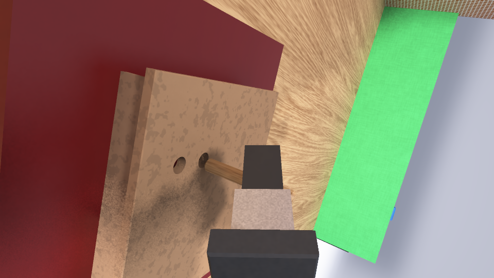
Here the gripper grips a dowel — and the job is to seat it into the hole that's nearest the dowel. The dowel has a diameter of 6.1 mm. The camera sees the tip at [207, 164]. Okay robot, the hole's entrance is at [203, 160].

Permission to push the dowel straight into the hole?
Not yet. Shift the dowel 1.0 mm up in the image and 3.9 mm closer to the camera. Then push it straight in.
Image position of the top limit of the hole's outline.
[206, 152]
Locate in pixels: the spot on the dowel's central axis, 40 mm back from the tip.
[286, 196]
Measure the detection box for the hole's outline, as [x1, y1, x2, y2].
[198, 152, 208, 168]
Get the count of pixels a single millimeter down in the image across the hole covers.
2.3
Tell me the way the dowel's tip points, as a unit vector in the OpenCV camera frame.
[-0.85, -0.28, 0.44]
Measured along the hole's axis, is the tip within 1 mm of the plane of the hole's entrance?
yes
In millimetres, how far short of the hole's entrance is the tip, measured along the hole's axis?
0.2 mm
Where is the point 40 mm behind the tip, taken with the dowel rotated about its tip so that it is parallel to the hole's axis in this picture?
[286, 196]
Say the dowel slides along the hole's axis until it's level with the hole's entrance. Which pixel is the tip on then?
[207, 164]
